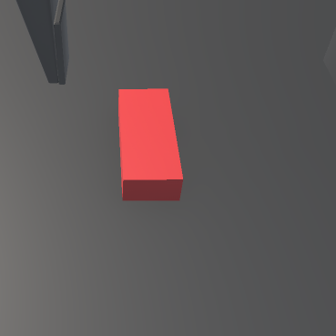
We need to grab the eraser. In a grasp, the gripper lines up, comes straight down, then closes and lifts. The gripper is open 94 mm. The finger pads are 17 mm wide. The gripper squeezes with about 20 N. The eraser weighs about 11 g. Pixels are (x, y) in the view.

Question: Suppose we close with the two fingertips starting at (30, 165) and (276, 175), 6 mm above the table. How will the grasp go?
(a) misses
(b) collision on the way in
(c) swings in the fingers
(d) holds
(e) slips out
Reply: d
